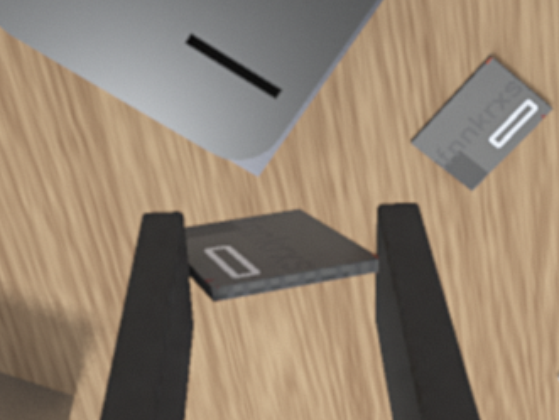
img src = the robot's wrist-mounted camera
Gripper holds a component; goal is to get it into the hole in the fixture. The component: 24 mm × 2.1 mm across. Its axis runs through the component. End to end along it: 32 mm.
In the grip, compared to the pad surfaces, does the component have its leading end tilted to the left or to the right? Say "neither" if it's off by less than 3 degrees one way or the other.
left

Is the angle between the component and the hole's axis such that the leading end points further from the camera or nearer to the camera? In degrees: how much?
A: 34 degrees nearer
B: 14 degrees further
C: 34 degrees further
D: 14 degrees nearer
B

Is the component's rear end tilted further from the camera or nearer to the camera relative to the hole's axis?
nearer

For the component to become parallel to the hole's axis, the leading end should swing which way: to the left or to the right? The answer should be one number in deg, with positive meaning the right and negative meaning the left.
17

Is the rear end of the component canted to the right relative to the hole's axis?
yes

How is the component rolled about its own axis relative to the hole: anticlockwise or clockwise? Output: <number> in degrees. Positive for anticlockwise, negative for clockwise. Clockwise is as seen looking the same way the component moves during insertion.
35

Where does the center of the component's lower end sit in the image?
[230, 225]

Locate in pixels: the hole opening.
[234, 66]

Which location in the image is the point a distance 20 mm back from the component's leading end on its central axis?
[270, 256]

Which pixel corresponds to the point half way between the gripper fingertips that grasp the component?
[282, 264]

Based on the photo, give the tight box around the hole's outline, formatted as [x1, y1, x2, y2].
[184, 32, 282, 99]

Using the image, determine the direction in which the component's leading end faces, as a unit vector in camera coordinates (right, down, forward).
[-0.32, -0.27, 0.91]

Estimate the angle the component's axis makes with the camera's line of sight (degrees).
21

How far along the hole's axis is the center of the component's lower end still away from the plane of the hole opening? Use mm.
79.7 mm

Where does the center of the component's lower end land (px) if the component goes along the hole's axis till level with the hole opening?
[233, 66]

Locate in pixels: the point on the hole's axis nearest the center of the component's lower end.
[230, 225]
